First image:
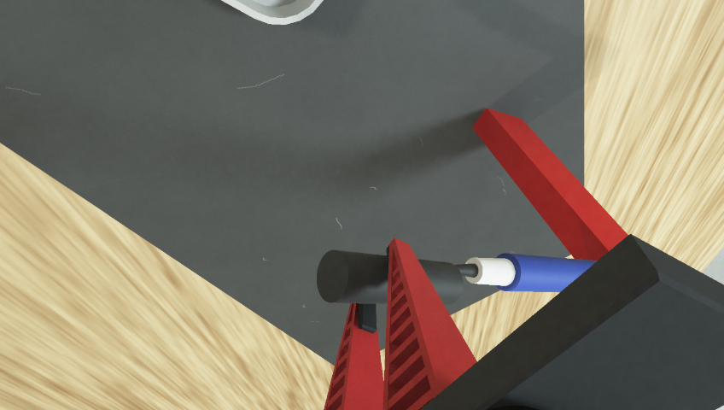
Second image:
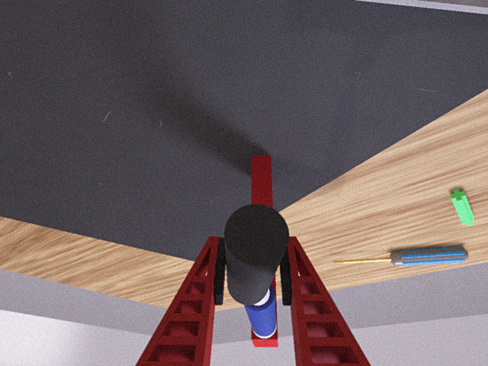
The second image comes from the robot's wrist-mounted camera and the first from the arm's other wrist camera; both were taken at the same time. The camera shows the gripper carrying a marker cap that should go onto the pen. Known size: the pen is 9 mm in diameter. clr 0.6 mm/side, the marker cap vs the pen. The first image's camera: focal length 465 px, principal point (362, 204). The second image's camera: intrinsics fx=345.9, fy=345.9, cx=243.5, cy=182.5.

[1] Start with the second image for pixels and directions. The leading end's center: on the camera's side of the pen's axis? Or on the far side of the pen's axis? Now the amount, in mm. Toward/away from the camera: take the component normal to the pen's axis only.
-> camera's side, 3.9 mm
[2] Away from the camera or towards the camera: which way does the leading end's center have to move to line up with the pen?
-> away
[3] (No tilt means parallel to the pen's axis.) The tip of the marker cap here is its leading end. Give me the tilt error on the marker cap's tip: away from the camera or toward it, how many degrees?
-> Away from the camera, 5.2°
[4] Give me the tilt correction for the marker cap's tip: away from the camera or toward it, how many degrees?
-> Toward the camera, 5.2°
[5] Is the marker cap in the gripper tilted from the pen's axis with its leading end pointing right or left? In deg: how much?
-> left, 5.8°
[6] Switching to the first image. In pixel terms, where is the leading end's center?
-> (446, 283)
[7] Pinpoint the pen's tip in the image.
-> (450, 269)
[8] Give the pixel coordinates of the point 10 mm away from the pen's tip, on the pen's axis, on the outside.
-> (425, 268)
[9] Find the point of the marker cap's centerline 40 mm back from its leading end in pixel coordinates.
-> (339, 276)
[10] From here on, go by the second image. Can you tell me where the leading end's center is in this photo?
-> (248, 283)
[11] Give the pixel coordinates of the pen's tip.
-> (253, 272)
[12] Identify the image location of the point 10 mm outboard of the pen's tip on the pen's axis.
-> (251, 261)
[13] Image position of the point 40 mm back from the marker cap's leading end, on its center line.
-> (256, 237)
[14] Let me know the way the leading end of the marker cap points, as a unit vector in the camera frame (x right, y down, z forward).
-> [-0.03, 0.48, 0.88]
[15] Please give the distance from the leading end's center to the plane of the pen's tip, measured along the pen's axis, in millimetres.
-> 3.2 mm
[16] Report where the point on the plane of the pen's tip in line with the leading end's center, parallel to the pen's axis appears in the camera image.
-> (248, 286)
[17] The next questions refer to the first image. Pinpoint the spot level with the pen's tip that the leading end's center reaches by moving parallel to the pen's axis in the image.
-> (454, 283)
